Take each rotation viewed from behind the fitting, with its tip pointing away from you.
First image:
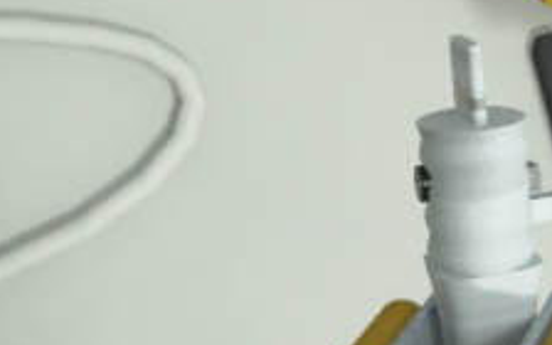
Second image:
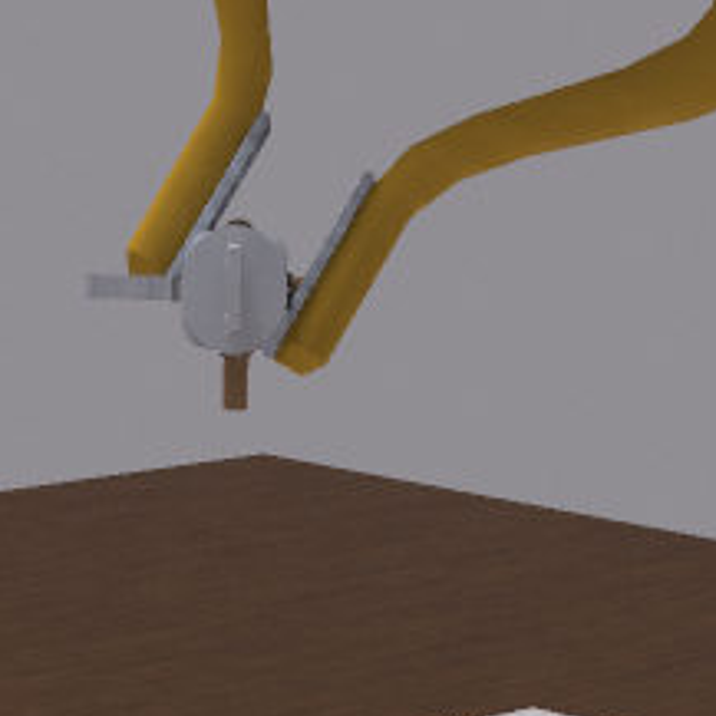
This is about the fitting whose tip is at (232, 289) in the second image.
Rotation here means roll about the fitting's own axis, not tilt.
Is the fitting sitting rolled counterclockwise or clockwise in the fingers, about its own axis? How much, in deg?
Clockwise, 28°
